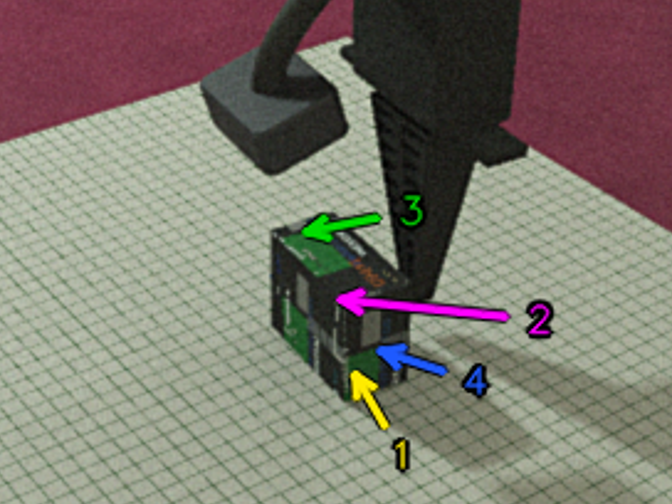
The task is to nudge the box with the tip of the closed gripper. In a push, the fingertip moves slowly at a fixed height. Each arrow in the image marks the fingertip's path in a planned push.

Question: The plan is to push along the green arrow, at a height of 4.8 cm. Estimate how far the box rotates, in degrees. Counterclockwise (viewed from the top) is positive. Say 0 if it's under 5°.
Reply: 25
